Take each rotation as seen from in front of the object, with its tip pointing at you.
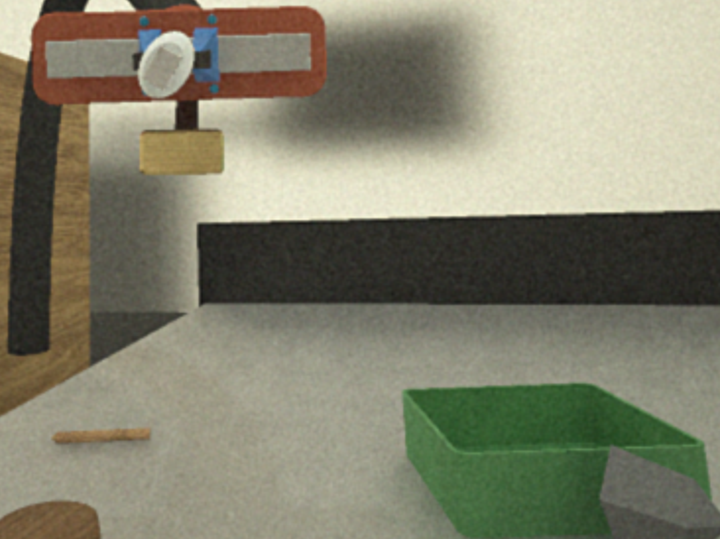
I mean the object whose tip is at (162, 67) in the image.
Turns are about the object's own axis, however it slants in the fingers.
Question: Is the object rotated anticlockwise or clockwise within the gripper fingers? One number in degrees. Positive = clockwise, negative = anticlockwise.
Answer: +30.3
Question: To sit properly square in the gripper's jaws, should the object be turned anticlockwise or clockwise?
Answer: anticlockwise
